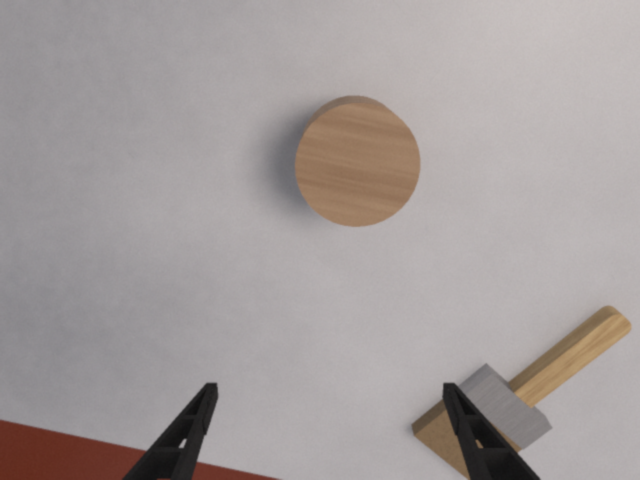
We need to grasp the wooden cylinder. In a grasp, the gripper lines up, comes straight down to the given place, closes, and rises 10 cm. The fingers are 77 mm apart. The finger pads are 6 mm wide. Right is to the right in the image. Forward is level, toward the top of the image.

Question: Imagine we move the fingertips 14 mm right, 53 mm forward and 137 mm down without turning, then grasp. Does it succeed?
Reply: Yes.

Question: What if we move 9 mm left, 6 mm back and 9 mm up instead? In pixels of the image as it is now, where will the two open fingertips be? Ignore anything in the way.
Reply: (187, 419) and (420, 420)

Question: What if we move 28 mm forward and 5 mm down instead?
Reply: (215, 309) and (446, 308)

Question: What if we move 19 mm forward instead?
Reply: (214, 341) and (447, 341)

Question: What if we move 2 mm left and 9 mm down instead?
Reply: (218, 374) and (432, 374)
